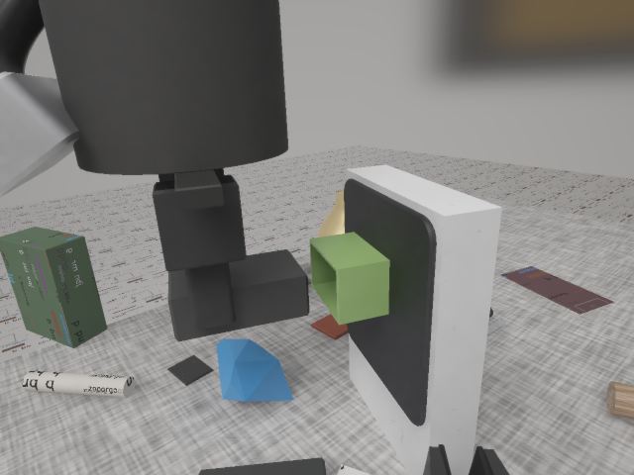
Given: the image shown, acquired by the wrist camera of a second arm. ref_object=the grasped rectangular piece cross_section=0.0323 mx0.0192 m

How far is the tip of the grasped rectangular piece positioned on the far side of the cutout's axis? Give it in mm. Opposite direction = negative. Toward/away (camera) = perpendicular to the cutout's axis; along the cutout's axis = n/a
-1
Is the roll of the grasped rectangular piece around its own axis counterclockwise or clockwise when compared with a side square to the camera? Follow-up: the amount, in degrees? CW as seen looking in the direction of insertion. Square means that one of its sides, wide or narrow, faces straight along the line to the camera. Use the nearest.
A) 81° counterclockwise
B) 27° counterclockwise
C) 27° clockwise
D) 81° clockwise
C
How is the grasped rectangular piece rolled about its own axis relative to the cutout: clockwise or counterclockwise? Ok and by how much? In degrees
0°
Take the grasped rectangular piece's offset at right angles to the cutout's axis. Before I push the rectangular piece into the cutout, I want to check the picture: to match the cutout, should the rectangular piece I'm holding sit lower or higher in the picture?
lower
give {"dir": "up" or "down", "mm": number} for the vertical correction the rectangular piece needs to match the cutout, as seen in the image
{"dir": "down", "mm": 2}
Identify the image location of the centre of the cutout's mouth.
(322, 279)
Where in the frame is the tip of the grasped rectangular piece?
(299, 279)
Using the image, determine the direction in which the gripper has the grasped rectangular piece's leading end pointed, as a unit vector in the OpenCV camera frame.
[0.95, -0.14, 0.28]
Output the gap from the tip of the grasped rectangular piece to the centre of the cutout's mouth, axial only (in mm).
12 mm
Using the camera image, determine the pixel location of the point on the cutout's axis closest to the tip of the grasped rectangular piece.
(299, 283)
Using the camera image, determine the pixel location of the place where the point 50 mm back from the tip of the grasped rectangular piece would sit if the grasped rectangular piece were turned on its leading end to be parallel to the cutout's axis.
(187, 300)
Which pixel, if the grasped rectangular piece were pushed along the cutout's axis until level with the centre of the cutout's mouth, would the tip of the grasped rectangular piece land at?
(322, 275)
